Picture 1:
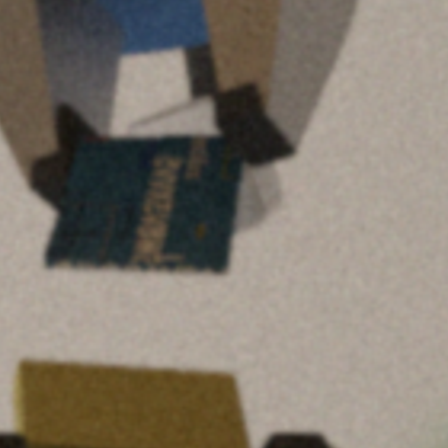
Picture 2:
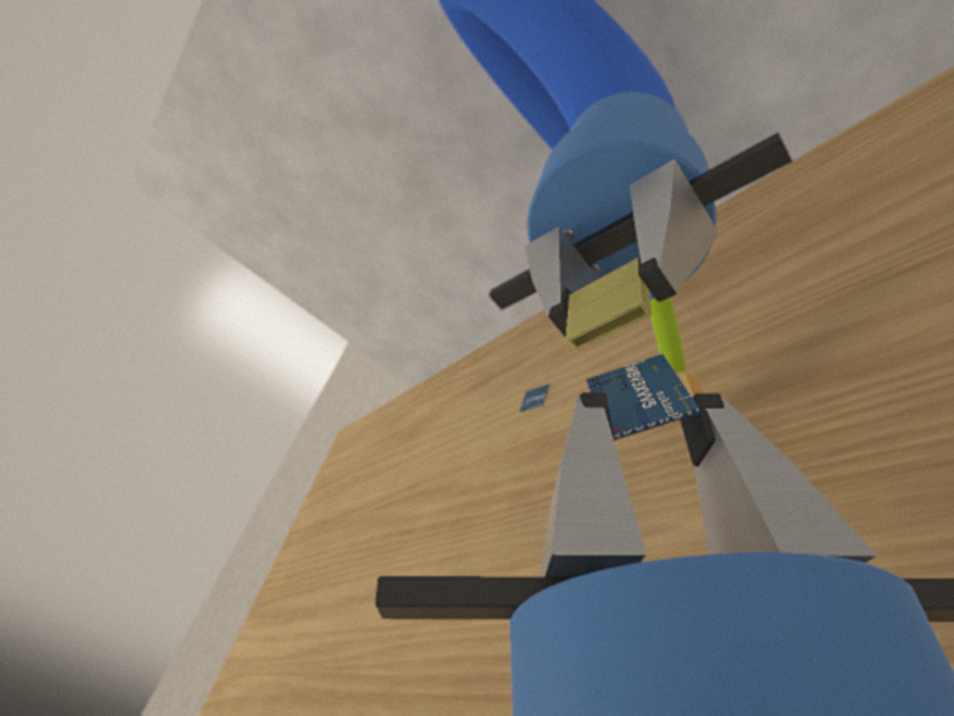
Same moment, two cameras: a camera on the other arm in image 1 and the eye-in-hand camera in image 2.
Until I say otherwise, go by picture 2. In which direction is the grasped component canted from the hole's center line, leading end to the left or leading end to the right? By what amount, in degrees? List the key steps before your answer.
Leading end at (624, 369)
30 mm back along its center line: (650, 421)
If it were straight, that would be at (628, 443)
The difference has a component of 22.1 px to the right
At about 4.03 px/mm, that's 22.1 / 4.03 = 5.5 mm
Its back end leans asin(5.5 / 30) = 11° that way, so its leading end points to the left
=> Left, 11°

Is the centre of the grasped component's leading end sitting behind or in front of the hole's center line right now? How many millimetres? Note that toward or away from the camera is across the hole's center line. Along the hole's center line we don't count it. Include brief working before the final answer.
Picture 2: leading end at (624, 369), hole at (607, 327)
Picture 1: leading end at (133, 266), hole at (121, 377)
Let g be the gap along the axis, d the offset away from picture 2's camera, and s the offset to the right in picture 2
s ≈ 4.8 mm
In picture 2 it looks 12.7 mm out along the axis: 0.59 g + 0.81 d - 0.02 s = 12.7
In picture 1 it looks 14.7 mm out along the axis: 0.79 g + 0.6 d + 0.13 s = 14.7
Solving: g = 13.0 mm, d = 6.3 mm
=> Behind, 6.3 mm

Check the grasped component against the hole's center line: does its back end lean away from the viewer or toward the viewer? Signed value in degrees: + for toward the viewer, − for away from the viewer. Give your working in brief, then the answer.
Leading end at (624, 369)
30 mm back along its center line: (650, 421)
If it were straight, that would be at (628, 443)
The difference has a component of 18.5 px toward the viewer
At about 2.67 px/mm, that's 18.5 / 2.67 = 6.9 mm
Its back end leans asin(6.9 / 30) = 13° that way, so its leading end points away from the viewer
=> 13

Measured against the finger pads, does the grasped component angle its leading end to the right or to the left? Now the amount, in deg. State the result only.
Right, 2°

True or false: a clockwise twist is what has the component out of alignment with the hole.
True

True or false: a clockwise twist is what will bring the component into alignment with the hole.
False

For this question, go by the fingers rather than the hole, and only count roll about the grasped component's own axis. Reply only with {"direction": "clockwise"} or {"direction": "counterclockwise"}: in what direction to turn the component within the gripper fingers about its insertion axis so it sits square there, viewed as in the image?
{"direction": "clockwise"}

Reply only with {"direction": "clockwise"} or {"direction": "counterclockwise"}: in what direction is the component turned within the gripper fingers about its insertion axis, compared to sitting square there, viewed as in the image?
{"direction": "counterclockwise"}
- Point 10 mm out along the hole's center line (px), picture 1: (113, 320)
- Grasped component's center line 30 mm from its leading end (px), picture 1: (161, 147)
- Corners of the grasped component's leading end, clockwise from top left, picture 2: (585, 378), (662, 353), (664, 358), (587, 384)
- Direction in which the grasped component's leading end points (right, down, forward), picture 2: [0.04, -0.40, 0.92]
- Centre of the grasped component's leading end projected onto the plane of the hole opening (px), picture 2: (623, 343)
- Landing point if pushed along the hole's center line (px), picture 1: (144, 340)

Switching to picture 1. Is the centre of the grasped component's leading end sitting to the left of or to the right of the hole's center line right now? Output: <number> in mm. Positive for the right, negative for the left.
3.5
